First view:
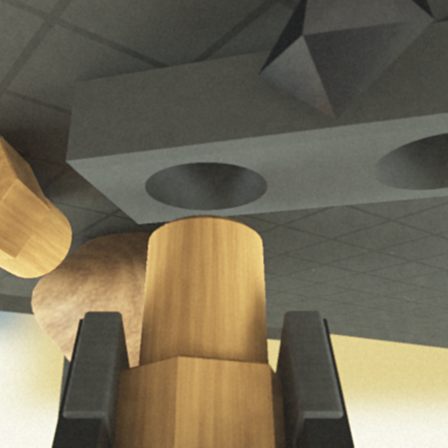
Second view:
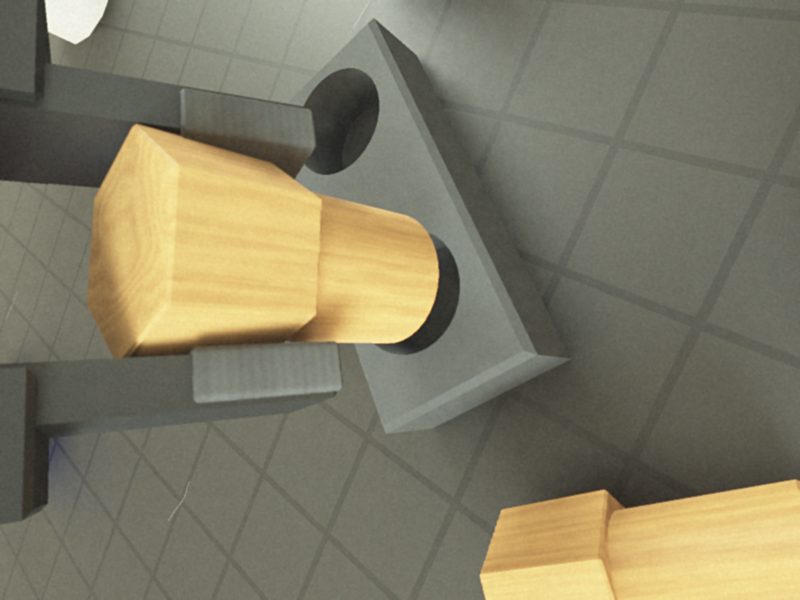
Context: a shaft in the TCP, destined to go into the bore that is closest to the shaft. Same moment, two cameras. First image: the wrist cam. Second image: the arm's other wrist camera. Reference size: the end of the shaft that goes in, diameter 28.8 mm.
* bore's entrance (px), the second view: [404, 291]
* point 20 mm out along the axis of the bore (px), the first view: [206, 265]
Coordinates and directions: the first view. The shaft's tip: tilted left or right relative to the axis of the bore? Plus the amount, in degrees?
1° right
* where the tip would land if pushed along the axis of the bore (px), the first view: [205, 196]
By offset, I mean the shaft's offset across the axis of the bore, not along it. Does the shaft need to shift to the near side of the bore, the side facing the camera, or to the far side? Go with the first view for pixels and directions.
near
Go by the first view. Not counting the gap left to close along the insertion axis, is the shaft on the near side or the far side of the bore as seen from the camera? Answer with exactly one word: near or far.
far
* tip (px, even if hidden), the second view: [395, 279]
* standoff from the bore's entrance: 12 mm
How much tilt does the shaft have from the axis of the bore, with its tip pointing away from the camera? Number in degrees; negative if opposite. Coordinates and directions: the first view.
9
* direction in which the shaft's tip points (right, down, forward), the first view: [0.02, -0.82, 0.57]
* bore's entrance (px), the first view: [206, 188]
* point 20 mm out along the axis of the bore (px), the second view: [352, 279]
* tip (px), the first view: [205, 238]
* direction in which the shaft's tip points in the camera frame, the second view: [0.70, 0.07, 0.71]
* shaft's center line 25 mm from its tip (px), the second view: [305, 267]
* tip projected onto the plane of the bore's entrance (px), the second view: [422, 286]
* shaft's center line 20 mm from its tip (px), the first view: [204, 315]
